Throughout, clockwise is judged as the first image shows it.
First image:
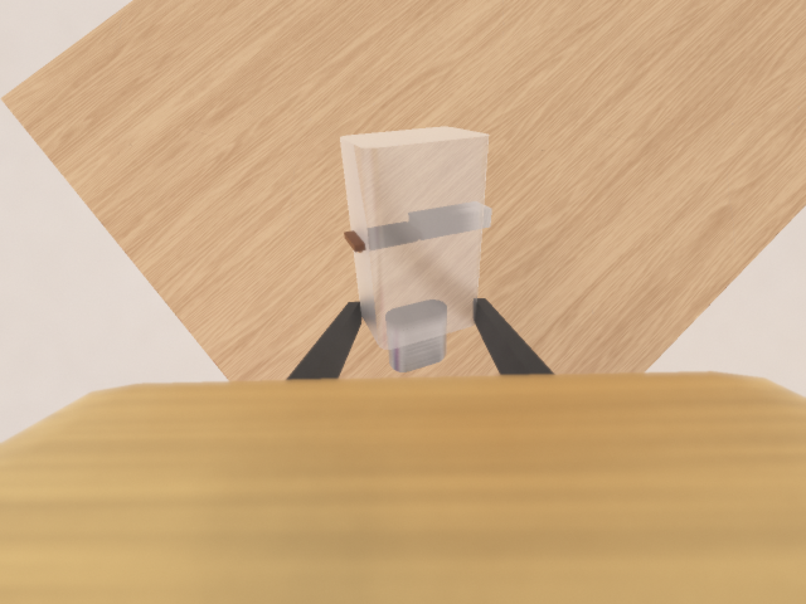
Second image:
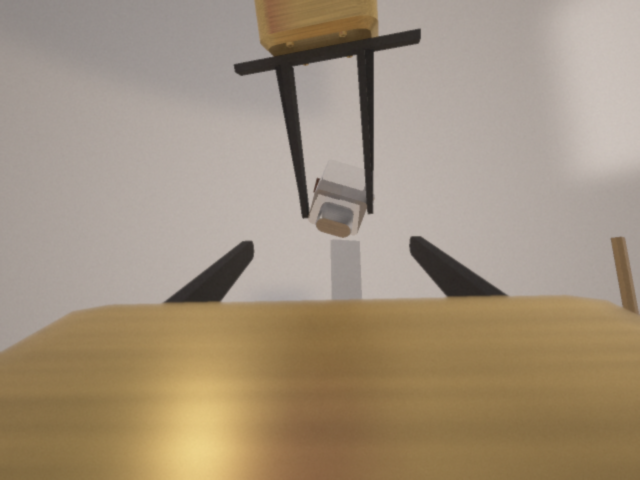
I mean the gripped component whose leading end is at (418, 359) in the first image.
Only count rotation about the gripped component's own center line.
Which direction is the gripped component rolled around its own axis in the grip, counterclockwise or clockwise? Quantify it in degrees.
counterclockwise, 23°
